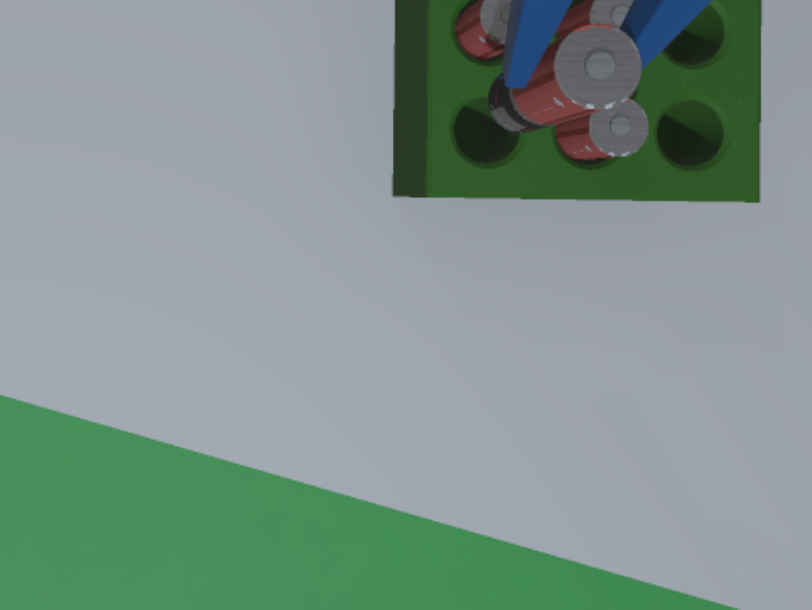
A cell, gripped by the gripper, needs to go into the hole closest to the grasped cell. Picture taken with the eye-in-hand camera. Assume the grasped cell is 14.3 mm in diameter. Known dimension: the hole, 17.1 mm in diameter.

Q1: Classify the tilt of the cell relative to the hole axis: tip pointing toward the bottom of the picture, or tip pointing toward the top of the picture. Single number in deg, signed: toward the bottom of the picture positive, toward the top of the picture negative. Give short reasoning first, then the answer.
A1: Tip at [521, 99]
50 mm back along its center line: [598, 66]
If it were straight, that would be at [612, 71]
The difference has a component of 5.3 px toward the top of the picture
At about 6.08 px/mm, that's 5.3 / 6.08 = 0.9 mm
Its back end leans asin(0.9 / 50) = 1° that way, so its tip points toward the bottom of the picture
Answer: 1
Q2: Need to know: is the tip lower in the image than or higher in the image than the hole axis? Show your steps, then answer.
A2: Tip at [521, 99], hole at [488, 129]
Gap along the axis ≈ 42.7 mm
Pushed straight in, it lands at [471, 115]
Its miss has a component of 14.6 px toward the top of the picture
Scale that way ≈ 3.92 px/mm
Offset = 14.6 / 3.92 = 3.7 mm
Answer: Higher
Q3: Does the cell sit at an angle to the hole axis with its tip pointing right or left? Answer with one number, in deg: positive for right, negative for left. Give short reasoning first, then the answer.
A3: Tip at [521, 99]
50 mm back along its center line: [598, 66]
If it were straight, that would be at [612, 71]
The difference has a component of 13.4 px left
At about 6.08 px/mm, that's 13.4 / 6.08 = 2.2 mm
Its back end leans asin(2.2 / 50) = 3° that way, so its tip points right
Answer: 3
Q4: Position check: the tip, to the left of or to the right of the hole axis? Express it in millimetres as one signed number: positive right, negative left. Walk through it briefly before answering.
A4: Tip at [521, 99], hole at [488, 129]
Gap along the axis ≈ 42.7 mm
Pushed straight in, it lands at [471, 115]
Its miss has a component of 16.8 px left
Scale that way ≈ 3.92 px/mm
Offset = 16.8 / 3.92 = 4.3 mm
Answer: -4.3
